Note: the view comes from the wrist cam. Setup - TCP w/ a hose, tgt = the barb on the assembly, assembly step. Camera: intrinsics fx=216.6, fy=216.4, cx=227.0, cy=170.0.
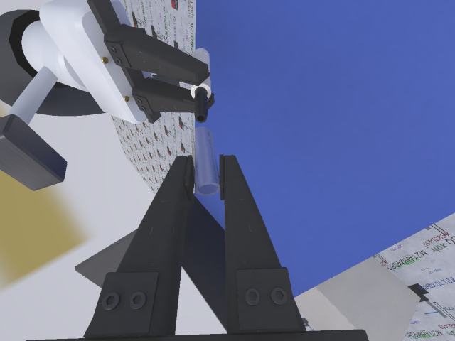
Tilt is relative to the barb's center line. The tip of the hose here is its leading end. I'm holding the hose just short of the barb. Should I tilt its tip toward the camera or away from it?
Away from the camera.

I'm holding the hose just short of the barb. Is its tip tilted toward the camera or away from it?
Toward the camera.

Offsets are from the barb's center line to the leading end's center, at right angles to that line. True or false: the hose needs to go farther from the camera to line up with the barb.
False

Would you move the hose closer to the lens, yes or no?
Yes

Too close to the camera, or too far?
Too far.

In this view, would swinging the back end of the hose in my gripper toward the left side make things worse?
No

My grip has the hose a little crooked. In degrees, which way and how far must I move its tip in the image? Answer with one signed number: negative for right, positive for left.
-5°
